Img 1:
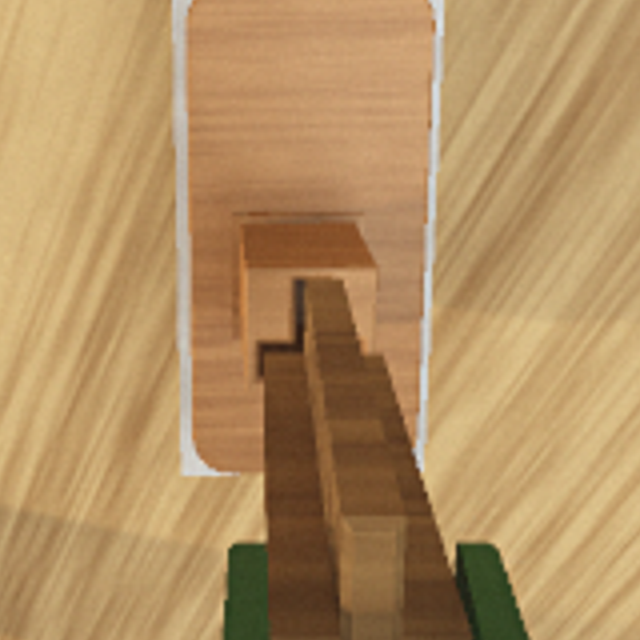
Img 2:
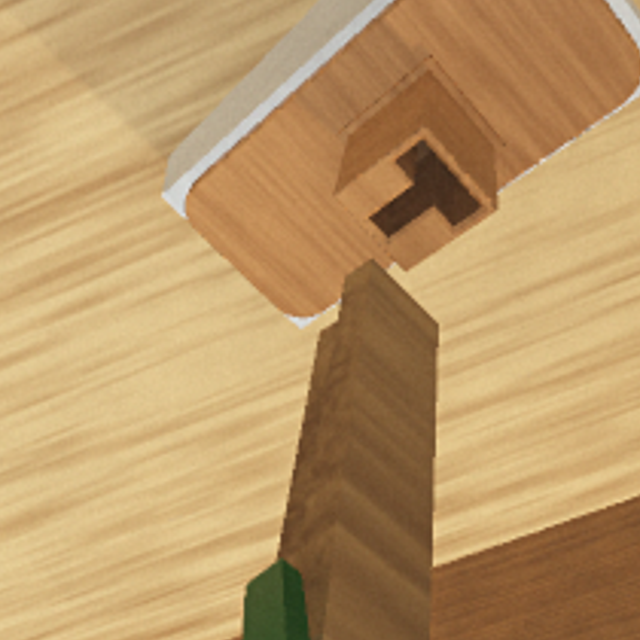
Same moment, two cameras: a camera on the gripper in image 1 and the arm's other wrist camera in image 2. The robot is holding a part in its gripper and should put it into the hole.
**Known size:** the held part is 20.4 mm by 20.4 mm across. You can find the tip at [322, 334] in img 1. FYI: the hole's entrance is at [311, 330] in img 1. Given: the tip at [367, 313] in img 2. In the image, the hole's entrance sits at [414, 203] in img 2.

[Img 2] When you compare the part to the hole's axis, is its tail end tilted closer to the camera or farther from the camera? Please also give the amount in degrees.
Farther, 3 degrees

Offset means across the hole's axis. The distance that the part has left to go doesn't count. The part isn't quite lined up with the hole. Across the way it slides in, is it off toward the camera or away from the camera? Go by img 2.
away

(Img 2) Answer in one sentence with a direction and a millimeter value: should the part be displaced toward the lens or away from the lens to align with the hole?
It should be displaced 8.8 mm toward the lens.

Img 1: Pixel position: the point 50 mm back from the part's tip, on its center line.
[345, 462]

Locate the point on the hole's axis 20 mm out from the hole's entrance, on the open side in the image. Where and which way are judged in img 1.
[321, 368]

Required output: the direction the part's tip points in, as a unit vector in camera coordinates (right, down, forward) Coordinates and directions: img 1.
[0.01, -0.24, 0.97]

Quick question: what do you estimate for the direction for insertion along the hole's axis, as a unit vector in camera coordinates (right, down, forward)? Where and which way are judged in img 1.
[-0.03, -0.27, 0.96]

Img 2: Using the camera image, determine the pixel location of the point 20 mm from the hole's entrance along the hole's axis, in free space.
[410, 248]

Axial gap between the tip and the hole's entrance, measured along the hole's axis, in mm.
32.7 mm

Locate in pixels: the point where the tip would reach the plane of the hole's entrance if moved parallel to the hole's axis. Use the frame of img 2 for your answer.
[378, 235]

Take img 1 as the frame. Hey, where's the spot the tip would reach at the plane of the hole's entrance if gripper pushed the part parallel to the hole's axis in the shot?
[306, 276]

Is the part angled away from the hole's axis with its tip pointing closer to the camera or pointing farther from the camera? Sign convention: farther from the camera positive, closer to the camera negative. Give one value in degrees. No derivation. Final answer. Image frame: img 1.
2
